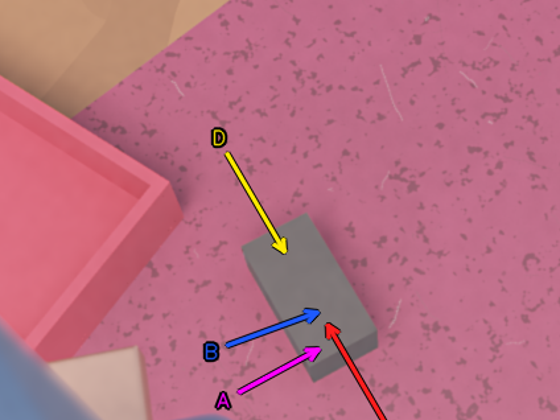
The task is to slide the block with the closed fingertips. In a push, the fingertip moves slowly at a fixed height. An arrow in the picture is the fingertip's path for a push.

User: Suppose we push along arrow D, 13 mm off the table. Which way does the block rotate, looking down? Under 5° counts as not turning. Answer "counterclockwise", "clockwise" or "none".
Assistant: none
